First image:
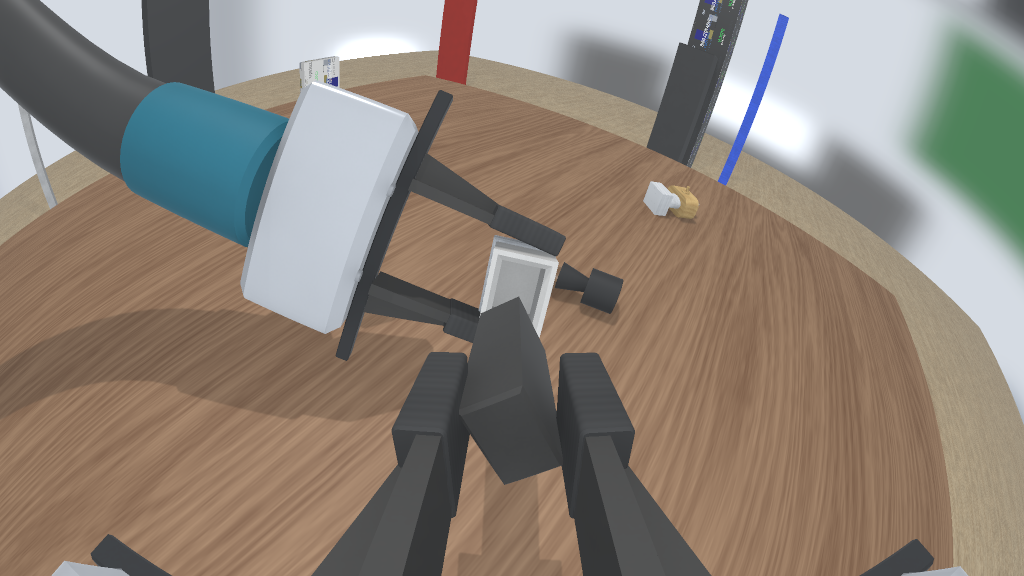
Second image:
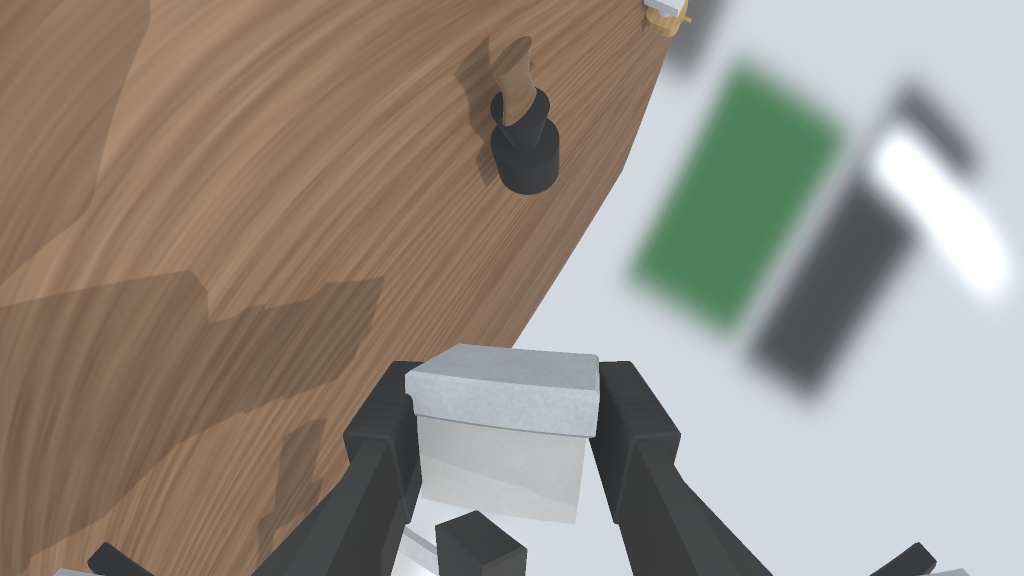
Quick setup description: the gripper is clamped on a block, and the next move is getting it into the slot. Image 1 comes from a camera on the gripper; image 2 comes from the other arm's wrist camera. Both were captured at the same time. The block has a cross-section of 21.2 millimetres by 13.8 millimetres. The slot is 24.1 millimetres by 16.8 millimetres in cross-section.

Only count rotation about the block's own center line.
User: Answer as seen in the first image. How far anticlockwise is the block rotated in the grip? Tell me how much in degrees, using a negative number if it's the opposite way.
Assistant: 25
